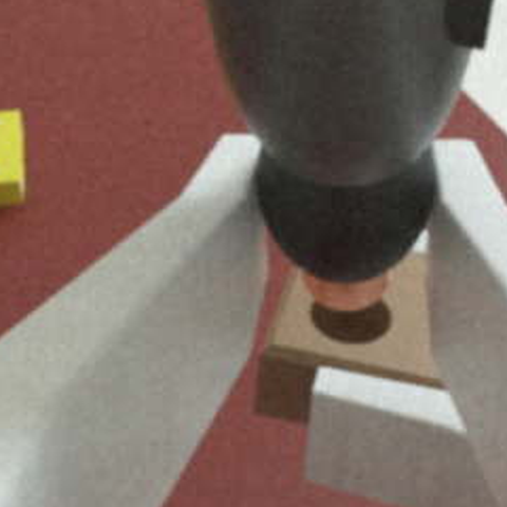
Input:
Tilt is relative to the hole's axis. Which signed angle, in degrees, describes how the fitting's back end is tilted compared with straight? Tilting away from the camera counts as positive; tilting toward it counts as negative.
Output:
-20°
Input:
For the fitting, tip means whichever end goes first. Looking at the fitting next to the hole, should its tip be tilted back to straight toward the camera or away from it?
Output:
Its tip should be tilted back toward the camera.
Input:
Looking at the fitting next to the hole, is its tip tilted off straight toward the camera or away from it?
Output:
Its tip is tilted off away from the camera.
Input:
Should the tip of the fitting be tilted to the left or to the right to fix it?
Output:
The tip should be tilted to the left.
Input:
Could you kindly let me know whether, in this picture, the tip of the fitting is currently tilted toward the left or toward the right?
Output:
The tip is tilted toward the right.
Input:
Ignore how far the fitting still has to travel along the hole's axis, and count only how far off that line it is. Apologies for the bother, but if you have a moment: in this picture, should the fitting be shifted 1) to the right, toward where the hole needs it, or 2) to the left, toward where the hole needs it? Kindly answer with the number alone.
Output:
1
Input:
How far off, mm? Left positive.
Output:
1.7 mm
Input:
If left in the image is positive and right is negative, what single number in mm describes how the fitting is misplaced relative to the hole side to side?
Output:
+1.7 mm
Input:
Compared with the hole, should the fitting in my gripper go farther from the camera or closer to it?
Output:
It should go farther from the camera.
